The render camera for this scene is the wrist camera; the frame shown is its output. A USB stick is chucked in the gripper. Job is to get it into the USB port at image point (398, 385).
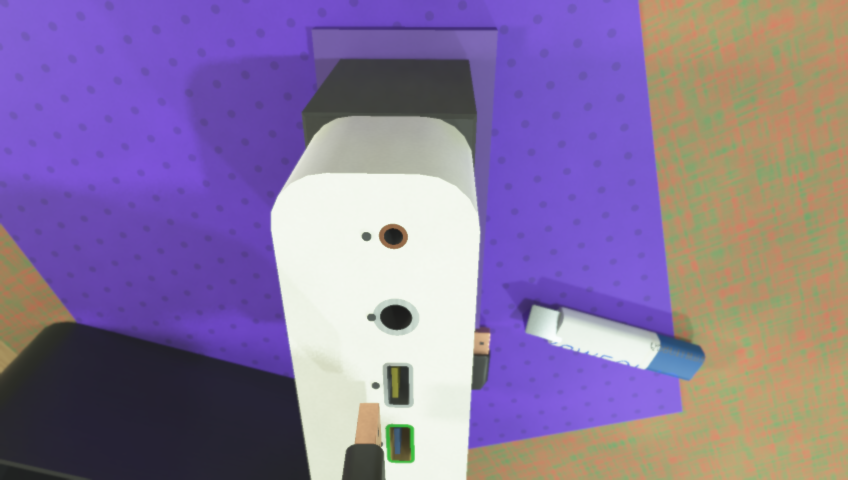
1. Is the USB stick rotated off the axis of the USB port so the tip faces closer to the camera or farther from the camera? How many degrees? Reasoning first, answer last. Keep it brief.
Tip at x=370, y=420
10 mm back along its center line: x=367, y=456
If it were straight, that would be at x=365, y=457
The difference has a component of 0.2 px closer to the camera
At about 3.07 px/mm, that's 0.2 / 3.07 = 0.1 mm
Its back end leans asin(0.1 / 10) = 1° that way, so its tip points farther from the camera
Answer: farther, 1°
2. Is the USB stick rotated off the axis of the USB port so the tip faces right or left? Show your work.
Tip at x=370, y=420
10 mm back along its center line: x=367, y=456
If it were straight, that would be at x=365, y=457
The difference has a component of 1.7 px right
At about 4.65 px/mm, that's 1.7 / 4.65 = 0.4 mm
Its back end leans asin(0.4 / 10) = 2° that way, so its tip points left
Answer: left
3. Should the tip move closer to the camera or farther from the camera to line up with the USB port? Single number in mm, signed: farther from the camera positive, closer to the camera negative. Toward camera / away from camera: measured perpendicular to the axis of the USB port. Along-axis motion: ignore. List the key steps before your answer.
Tip at x=370, y=420, USB port at x=398, y=385
Gap along the axis ≈ 7.1 mm
Pushed straight in, it lands at x=374, y=397
Its miss has a component of 14.6 px farther from the camera
Scale that way ≈ 3.01 px/mm
Offset = 14.6 / 3.01 = 4.9 mm
Answer: -4.9
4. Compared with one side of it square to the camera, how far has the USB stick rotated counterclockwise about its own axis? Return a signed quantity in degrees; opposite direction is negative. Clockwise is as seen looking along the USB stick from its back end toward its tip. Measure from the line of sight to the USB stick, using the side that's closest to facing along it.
7
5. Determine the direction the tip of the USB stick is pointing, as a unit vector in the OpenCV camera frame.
[0.00, -0.50, 0.86]
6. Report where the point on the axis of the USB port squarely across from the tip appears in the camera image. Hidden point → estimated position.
x=396, y=408
